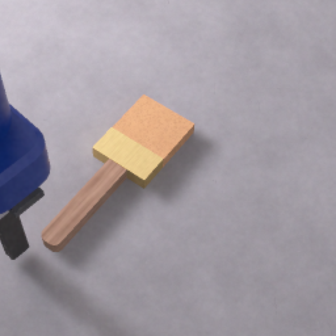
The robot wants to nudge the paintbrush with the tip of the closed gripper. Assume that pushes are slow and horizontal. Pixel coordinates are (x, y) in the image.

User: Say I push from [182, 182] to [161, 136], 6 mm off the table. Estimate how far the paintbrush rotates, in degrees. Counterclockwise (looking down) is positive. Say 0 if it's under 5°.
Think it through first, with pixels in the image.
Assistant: In the image, it goes mostly up.
The center of mass is at [123, 162].
The push's line passes right of the center of mass.
Pushing up, right of the center of mass, turns it counterclockwise.
Answer: 15
